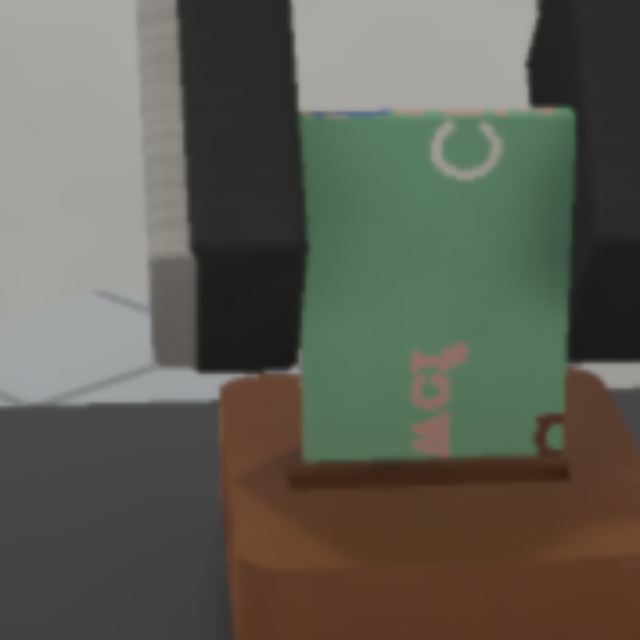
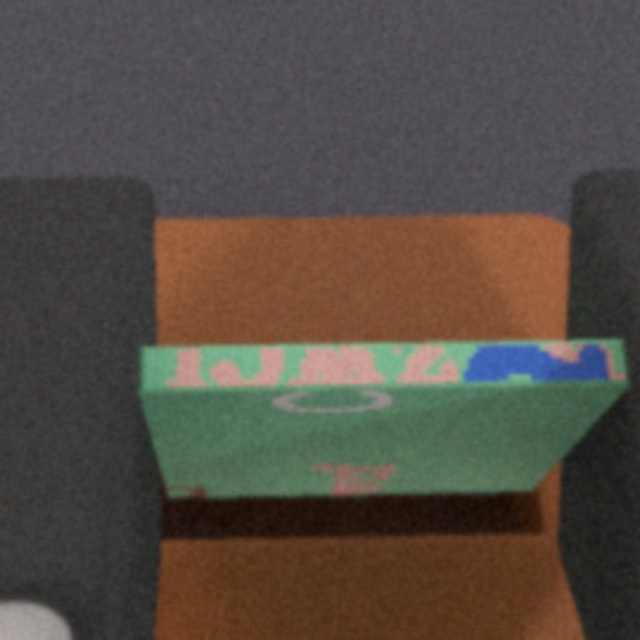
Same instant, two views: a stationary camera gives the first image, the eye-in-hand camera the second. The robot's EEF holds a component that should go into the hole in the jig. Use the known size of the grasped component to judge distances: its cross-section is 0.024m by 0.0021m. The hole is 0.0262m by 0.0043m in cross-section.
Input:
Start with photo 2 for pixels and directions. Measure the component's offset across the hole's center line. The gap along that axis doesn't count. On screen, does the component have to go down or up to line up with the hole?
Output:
Down
